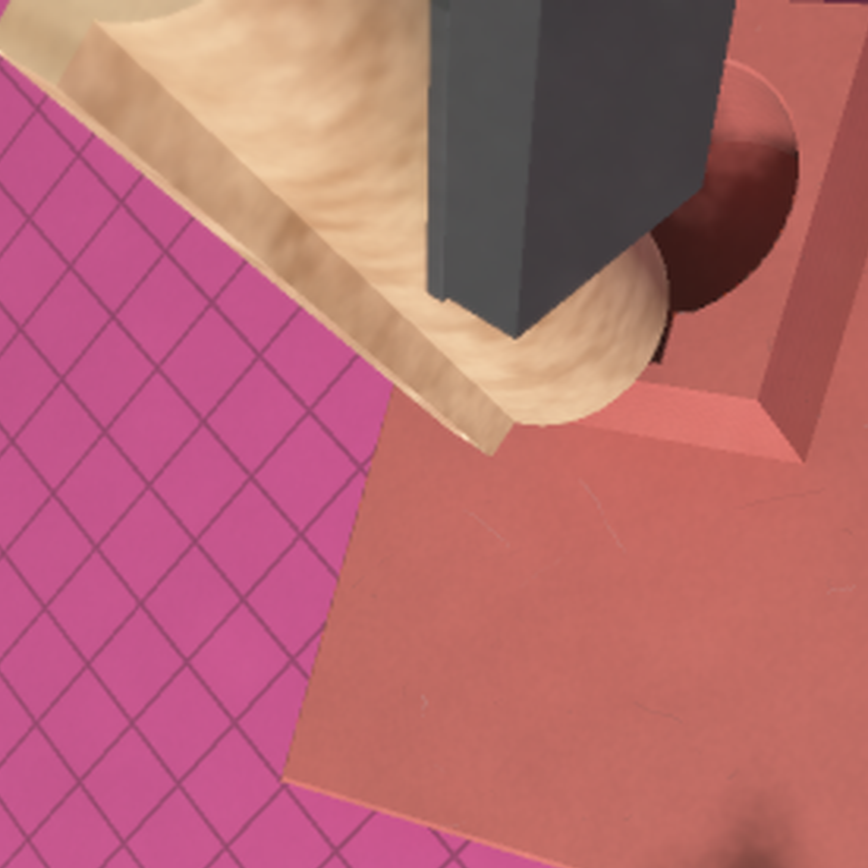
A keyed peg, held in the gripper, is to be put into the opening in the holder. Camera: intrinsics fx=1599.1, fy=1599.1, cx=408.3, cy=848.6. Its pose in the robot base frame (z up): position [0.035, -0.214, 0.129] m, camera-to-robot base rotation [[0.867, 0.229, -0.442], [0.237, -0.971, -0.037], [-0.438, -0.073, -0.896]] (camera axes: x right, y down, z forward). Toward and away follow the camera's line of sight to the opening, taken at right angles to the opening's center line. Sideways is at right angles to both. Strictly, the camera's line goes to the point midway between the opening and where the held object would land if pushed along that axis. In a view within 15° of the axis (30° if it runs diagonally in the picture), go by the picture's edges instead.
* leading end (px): (554,311)
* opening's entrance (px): (665,188)
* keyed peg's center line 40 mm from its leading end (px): (327,27)
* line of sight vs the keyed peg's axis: 27 degrees
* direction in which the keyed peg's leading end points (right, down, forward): [0.37, 0.05, 0.93]
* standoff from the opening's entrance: 2.6 mm
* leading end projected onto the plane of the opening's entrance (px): (566,323)

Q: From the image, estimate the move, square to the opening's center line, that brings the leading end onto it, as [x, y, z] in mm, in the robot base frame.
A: [5.2, 10.6, 0.0]

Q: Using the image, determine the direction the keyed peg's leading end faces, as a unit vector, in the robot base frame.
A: [-0.07, 0.01, -1.00]

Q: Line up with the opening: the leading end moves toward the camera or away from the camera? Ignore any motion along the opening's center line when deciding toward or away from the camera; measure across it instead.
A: away

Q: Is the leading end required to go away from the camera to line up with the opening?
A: yes

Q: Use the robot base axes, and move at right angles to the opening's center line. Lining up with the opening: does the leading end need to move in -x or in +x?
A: +x

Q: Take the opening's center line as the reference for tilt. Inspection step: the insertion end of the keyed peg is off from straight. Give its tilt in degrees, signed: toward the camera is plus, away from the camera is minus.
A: -3°

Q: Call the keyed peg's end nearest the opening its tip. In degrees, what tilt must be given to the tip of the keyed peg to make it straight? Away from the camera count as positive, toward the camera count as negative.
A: -3°

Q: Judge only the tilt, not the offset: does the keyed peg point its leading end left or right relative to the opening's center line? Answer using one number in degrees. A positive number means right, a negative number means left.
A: -2

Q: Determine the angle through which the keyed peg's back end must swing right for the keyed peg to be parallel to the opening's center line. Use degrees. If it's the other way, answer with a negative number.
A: -2

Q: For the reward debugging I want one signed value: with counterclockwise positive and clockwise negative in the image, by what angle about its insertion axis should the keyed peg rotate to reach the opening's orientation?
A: 19°
